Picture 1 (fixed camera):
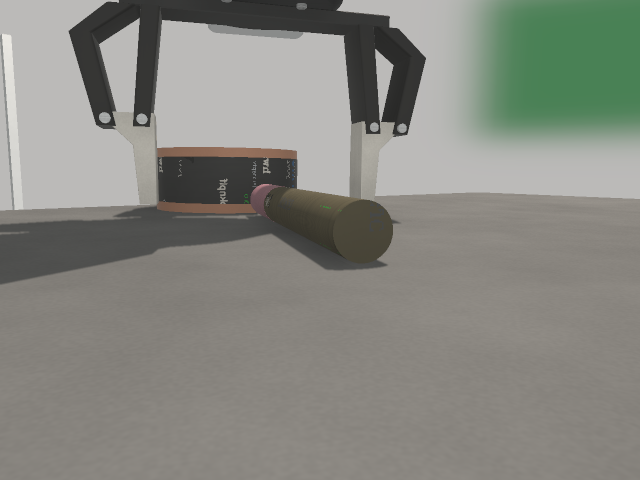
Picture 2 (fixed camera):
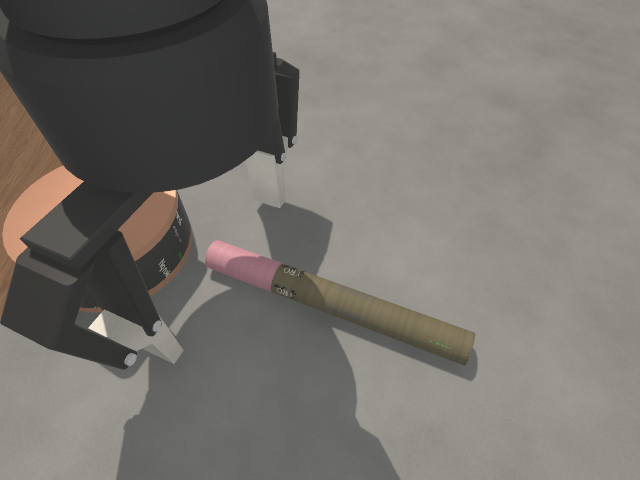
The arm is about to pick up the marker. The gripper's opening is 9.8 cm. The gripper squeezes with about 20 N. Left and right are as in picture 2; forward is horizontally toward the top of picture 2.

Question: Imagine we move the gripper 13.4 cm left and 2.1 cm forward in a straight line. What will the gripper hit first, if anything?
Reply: The can
